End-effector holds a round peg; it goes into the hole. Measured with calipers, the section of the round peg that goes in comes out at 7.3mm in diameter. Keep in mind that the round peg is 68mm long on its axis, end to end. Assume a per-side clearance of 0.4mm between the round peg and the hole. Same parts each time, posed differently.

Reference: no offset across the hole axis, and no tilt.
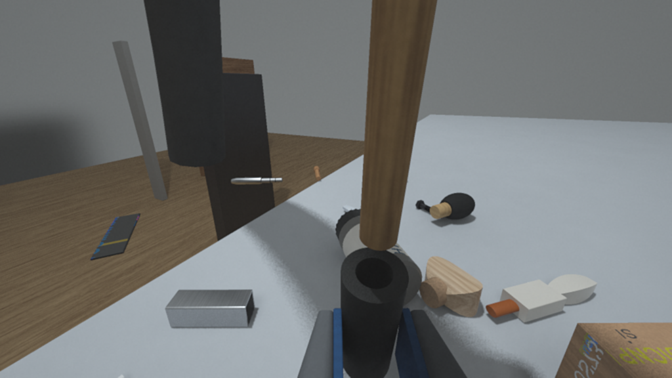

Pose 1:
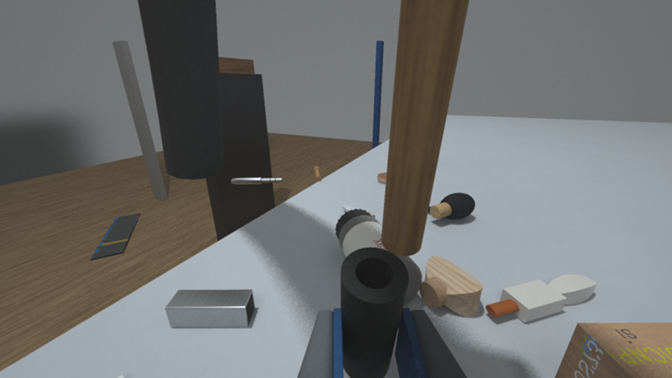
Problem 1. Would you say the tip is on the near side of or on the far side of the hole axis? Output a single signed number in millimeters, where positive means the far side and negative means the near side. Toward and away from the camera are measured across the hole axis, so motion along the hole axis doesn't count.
-1
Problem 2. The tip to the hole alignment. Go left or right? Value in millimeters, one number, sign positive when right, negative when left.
-4
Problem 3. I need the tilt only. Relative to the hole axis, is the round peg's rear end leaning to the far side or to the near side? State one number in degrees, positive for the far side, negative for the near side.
+2
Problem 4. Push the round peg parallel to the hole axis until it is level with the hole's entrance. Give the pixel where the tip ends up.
(394, 280)
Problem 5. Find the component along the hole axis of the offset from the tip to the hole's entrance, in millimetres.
10
